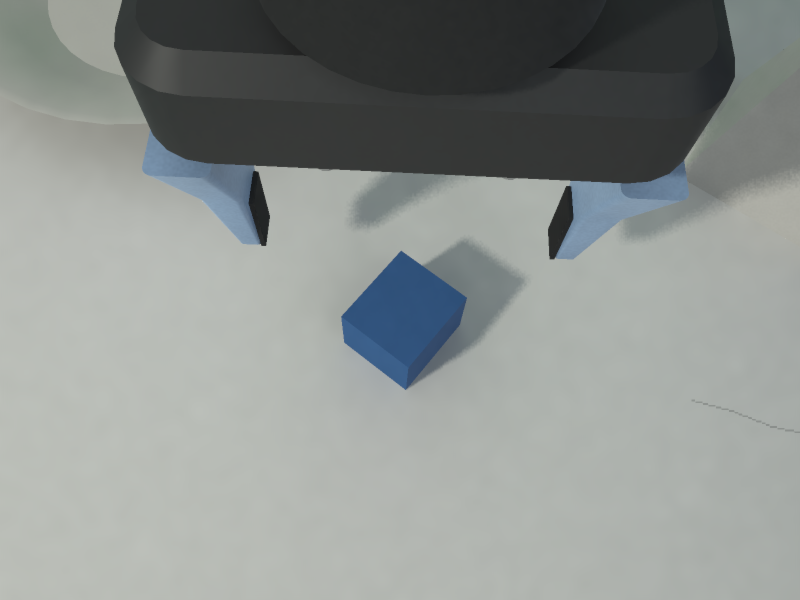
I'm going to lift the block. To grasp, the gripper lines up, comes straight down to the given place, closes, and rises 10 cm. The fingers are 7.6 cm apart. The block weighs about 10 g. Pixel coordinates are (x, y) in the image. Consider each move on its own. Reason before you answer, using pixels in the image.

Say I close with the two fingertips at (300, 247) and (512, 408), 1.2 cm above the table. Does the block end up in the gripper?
Way in: clear.
The fingers overlap it by 0.8 cm from their tips.
Width at the pads: 2.2 cm
Once gripped, the pads press on it head-on.
Weight: about 10 g
Center of mass: (403, 320), 0.2 cm horizontally from the middle of where it's gripped
The pads can hold that.
Answer: Yes

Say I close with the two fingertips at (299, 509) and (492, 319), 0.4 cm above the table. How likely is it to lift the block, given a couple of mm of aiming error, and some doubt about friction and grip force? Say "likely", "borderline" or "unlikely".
Way in: clear.
The fingers overlap it by 1.5 cm from their tips.
They only catch its edge, so the first finger pushes it aside.
Answer: unlikely
